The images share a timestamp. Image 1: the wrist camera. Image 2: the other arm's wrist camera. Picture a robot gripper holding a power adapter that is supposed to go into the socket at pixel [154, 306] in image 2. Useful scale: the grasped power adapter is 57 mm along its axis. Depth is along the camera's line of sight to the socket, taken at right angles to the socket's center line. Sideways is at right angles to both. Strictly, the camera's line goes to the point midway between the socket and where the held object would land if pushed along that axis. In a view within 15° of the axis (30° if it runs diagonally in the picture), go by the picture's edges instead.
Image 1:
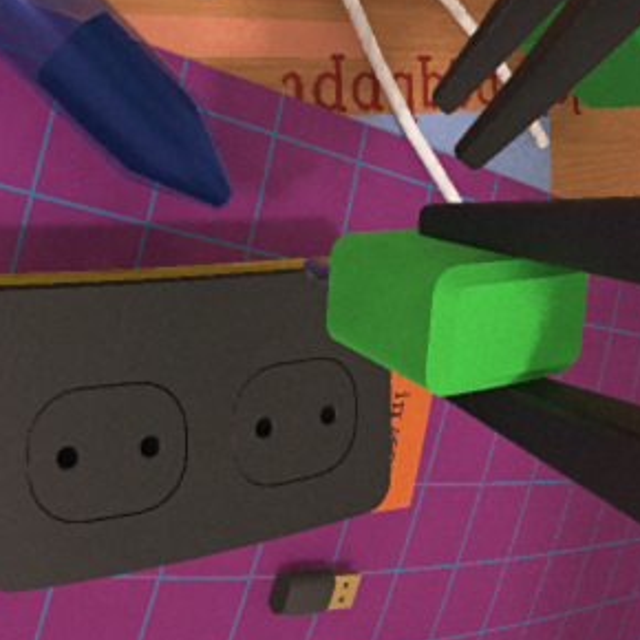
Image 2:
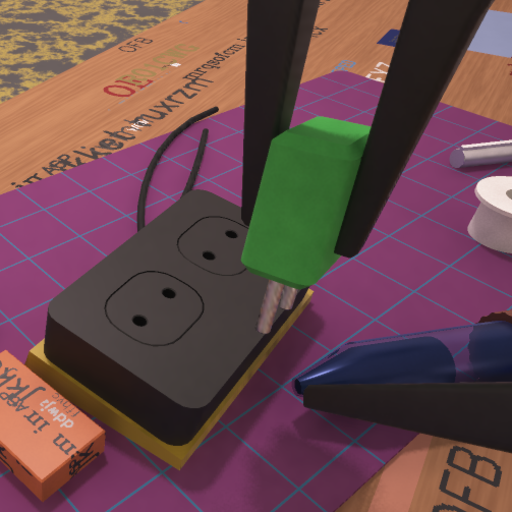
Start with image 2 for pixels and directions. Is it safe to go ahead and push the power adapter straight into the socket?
No. Tilt the power adapter's rear end 7° right and 14° toward the camera, pivoting on its tip. Shift the power adapter 36.9 mm left and 8.6 mm away from the camera. Then slide it straight in.
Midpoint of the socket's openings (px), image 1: (298, 421)
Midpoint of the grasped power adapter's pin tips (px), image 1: (350, 263)
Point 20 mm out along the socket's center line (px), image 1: (353, 434)
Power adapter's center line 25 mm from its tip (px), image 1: (414, 287)
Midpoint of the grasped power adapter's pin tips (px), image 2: (273, 318)
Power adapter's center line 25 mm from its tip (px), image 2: (296, 244)
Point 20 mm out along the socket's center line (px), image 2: (167, 264)
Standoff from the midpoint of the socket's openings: 21.5 mm
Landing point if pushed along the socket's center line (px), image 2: (251, 362)
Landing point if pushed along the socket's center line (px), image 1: (290, 263)
